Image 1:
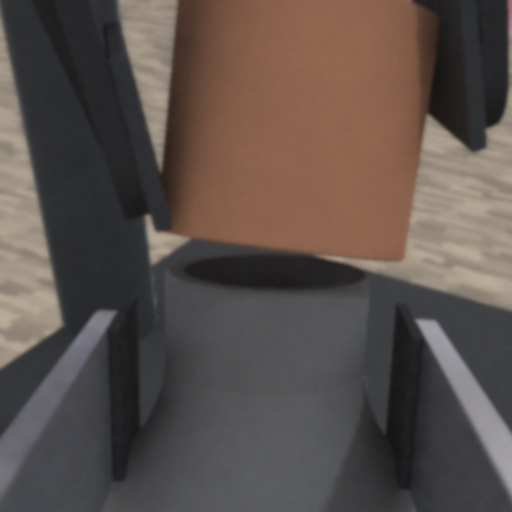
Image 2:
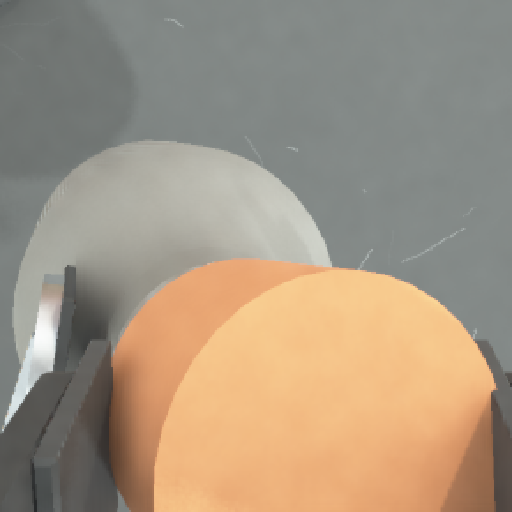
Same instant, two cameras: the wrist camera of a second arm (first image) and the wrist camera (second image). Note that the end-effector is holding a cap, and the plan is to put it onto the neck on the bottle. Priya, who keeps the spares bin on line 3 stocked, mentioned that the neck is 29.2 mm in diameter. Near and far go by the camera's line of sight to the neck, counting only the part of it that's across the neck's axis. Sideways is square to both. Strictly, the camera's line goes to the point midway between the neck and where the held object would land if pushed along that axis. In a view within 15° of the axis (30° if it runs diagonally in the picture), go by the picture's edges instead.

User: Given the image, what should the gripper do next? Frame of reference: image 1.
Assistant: Swing the cap's tail end 5 degrees left and 7 degrees towards the camera, pivoting on its leading end. Move the cap 2 mm left and 2 mm away from the camera. Then guide it straight on.
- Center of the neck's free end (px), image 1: [267, 270]
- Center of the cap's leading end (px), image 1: [279, 244]
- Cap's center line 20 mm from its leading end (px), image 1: [298, 94]
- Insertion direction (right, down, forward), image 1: [-0.03, 0.94, 0.34]
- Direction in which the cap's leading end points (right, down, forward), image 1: [-0.12, 0.97, 0.22]
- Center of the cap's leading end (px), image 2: [241, 400]
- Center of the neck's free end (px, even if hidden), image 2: [224, 376]
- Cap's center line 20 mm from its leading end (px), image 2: [301, 439]
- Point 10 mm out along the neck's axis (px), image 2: [240, 401]
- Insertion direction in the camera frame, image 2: [-0.25, 0.05, 0.97]
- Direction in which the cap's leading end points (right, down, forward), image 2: [-0.36, 0.16, 0.92]
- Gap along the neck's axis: 4 mm
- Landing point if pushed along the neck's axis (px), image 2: [235, 390]
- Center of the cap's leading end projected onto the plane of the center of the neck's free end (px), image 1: [278, 273]

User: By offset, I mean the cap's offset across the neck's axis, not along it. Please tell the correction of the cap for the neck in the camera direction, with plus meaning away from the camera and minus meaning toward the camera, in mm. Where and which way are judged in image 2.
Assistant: -2 mm

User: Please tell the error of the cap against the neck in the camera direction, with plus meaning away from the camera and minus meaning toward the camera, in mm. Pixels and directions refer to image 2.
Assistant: +2 mm
